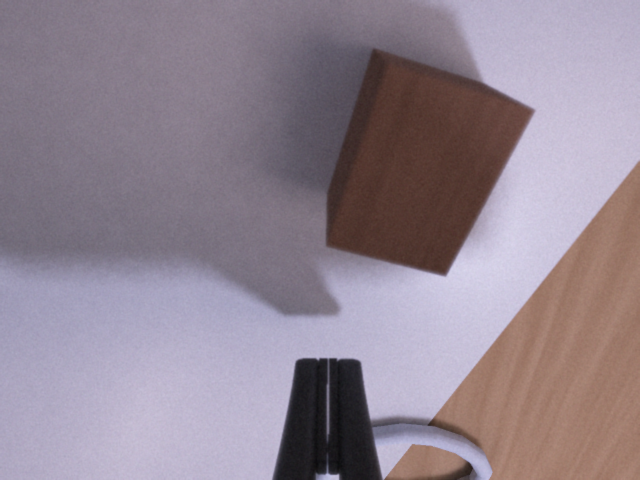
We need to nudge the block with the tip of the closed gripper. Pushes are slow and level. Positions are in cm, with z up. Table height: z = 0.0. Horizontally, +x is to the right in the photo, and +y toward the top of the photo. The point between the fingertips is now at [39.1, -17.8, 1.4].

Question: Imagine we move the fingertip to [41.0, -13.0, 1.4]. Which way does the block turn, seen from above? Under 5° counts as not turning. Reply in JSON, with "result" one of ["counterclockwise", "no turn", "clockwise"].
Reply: {"result": "counterclockwise"}
